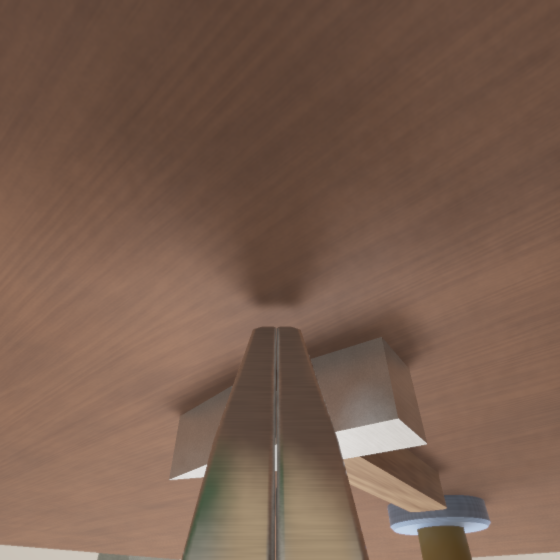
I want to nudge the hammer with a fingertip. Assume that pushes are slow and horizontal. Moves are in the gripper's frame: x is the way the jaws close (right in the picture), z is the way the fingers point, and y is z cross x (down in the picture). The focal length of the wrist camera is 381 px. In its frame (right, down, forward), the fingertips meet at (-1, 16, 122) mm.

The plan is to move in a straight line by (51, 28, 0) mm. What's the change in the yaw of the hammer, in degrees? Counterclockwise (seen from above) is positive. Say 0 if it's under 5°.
-18

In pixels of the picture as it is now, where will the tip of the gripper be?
(412, 371)

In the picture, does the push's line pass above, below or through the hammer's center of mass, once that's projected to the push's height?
Above it

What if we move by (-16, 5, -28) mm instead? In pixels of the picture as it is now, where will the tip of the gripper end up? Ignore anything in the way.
(220, 421)

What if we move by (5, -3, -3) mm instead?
(291, 333)
